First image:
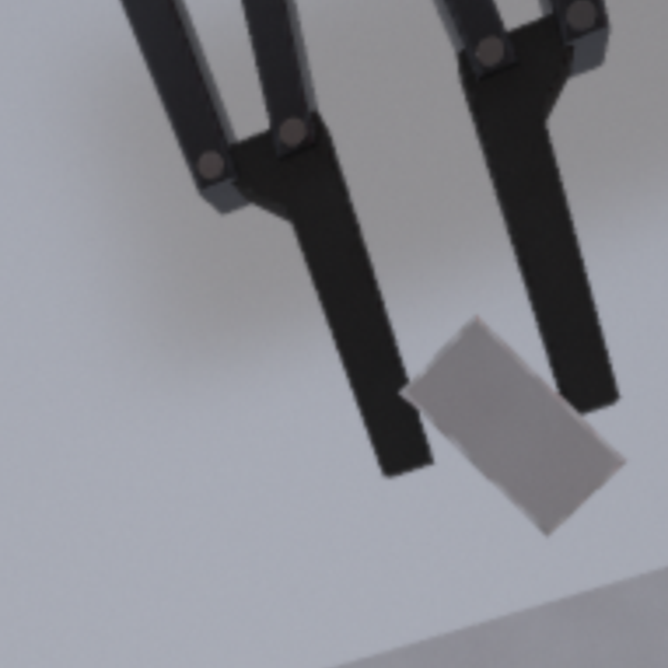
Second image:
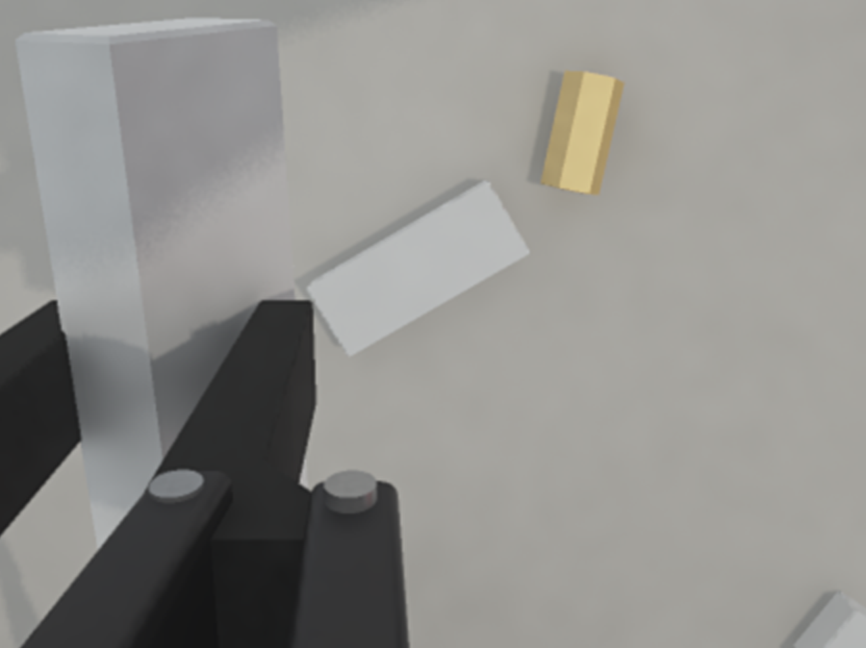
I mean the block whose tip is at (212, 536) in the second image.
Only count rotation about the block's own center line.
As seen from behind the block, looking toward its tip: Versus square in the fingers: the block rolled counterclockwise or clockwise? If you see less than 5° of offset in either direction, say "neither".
clockwise

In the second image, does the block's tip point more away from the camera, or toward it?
away
